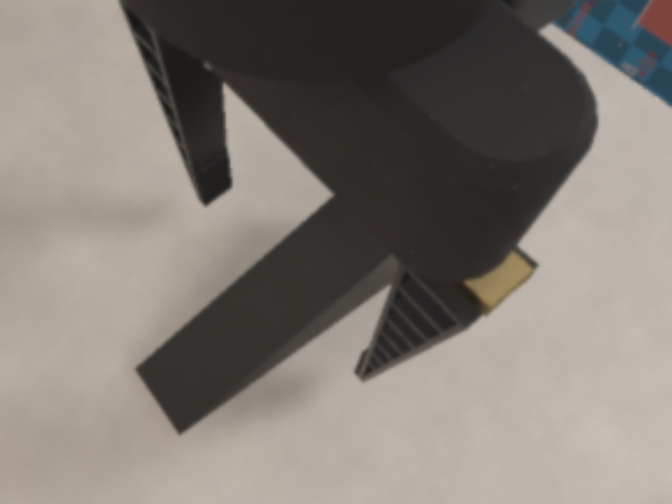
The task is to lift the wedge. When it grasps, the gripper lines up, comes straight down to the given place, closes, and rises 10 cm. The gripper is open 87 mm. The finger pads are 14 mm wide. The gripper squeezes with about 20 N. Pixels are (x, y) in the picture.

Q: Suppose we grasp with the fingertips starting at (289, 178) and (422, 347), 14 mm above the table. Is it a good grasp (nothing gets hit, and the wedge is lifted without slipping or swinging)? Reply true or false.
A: true
